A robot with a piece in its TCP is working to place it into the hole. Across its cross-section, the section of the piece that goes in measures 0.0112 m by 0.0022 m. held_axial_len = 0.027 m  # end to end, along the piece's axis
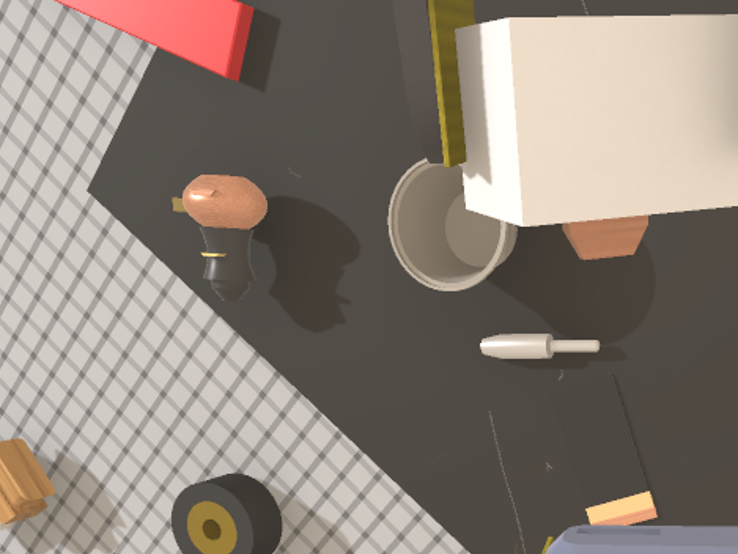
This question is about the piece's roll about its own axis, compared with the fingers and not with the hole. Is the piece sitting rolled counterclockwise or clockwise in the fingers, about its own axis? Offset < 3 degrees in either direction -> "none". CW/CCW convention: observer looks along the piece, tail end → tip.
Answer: counterclockwise

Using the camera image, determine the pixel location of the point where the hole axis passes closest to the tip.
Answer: [616, 256]

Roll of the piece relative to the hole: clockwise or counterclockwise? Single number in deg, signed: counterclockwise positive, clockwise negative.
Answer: 30

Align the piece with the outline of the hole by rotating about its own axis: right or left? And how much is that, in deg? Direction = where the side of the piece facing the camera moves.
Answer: 30 degrees left

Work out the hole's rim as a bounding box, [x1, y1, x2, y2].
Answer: [576, 528, 660, 534]

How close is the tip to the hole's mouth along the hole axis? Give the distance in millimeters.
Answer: 37.0 mm

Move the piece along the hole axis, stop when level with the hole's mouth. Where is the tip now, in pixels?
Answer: [609, 528]

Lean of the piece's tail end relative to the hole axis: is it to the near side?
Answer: yes

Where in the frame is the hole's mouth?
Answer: [618, 531]

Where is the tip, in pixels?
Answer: [606, 256]

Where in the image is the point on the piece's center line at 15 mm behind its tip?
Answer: [603, 130]

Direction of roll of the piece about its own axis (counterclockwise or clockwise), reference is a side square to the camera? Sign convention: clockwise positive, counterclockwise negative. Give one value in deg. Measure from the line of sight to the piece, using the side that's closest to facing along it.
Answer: -25

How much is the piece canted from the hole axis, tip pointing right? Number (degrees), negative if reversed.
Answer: 1

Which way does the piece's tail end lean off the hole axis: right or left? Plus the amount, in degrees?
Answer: 1 degree left

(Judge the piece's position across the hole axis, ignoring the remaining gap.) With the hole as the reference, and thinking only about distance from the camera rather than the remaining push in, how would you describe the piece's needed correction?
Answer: Closer to the camera

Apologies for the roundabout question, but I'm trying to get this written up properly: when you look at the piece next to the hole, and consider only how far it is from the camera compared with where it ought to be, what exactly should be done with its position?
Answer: Move it closer to the camera
